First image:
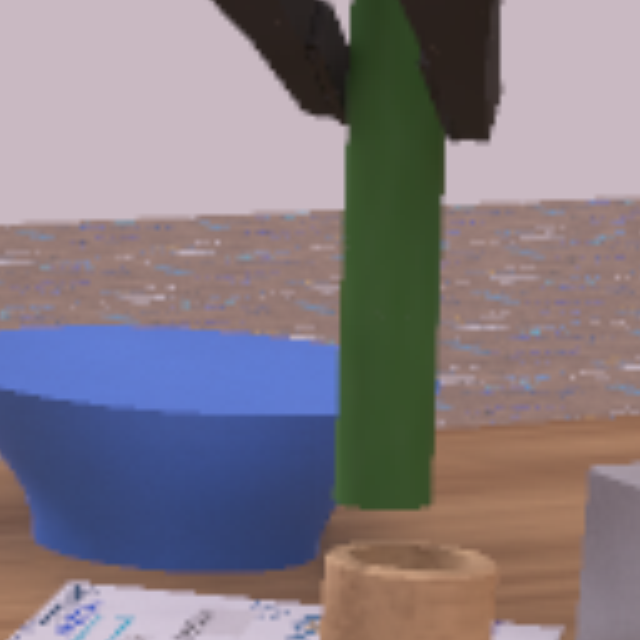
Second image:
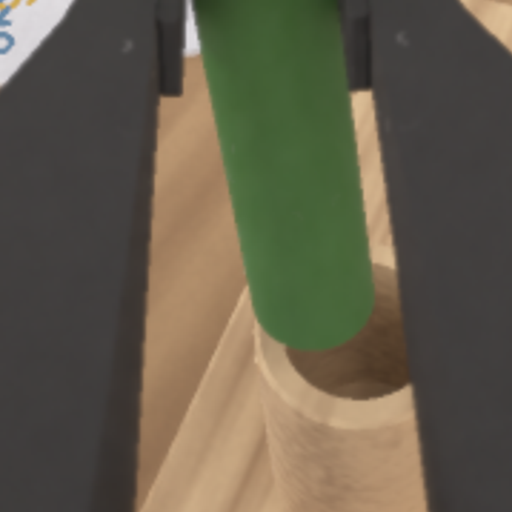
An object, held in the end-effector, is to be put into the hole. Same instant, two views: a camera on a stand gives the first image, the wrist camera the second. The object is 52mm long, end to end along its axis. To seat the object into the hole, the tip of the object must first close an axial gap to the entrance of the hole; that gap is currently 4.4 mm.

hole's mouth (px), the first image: [411, 557]
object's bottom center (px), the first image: [382, 501]
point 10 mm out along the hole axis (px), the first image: [419, 441]
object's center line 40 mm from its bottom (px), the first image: [400, 31]
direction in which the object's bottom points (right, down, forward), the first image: [-0.04, 0.99, 0.14]
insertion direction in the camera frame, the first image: [-0.07, 0.99, 0.14]
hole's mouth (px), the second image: [359, 329]
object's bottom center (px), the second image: [313, 295]
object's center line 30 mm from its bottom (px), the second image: [269, 26]
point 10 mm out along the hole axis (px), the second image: [353, 251]
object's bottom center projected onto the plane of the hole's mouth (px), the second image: [316, 328]
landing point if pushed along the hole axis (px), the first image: [379, 553]

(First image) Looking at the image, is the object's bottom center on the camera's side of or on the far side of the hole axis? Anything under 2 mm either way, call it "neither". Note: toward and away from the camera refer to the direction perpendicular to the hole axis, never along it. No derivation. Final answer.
neither

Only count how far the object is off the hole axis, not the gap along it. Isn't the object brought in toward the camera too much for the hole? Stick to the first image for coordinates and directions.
No

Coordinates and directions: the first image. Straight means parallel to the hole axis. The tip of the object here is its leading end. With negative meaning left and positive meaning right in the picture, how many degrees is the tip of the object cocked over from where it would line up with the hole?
2°

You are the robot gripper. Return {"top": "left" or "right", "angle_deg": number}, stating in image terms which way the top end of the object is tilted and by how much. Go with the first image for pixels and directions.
{"top": "left", "angle_deg": 2}

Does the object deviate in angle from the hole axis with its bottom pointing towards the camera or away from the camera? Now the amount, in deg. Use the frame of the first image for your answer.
0°
